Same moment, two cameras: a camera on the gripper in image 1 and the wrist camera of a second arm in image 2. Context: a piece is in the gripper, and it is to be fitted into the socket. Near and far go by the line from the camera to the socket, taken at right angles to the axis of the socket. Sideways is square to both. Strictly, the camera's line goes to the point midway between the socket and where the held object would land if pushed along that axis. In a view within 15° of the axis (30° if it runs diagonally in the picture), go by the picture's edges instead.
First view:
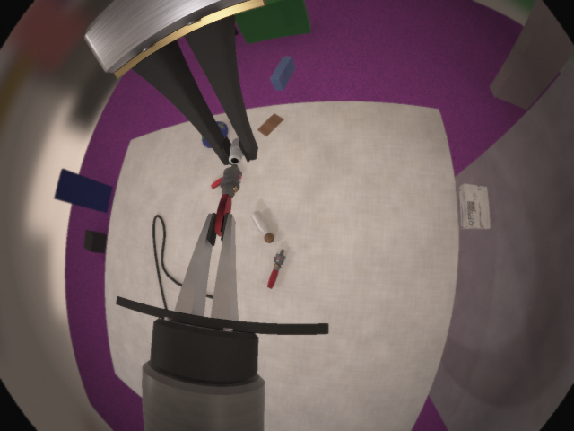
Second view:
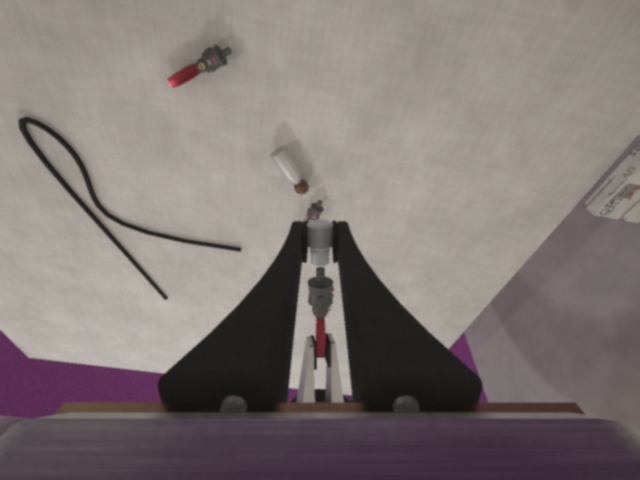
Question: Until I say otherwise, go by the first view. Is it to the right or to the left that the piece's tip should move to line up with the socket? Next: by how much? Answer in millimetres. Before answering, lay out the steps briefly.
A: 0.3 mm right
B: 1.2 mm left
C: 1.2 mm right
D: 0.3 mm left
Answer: Tip at (234, 166), socket at (234, 160)
Gap along the axis ≈ 4.7 mm
Pushed straight in, it lands at (235, 162)
Its miss has a component of 1.4 px to the right
Scale that way ≈ 1.17 px/mm
Offset = 1.4 / 1.17 = 1.2 mm
=> B
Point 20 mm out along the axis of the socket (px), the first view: (230, 178)
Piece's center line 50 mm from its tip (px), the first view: (222, 217)
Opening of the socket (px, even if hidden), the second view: (319, 262)
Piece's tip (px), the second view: (320, 268)
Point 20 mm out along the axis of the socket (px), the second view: (319, 293)
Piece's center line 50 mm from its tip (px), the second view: (320, 338)
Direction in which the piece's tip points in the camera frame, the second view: [0.00, -0.93, -0.36]
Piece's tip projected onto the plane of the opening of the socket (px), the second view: (320, 261)
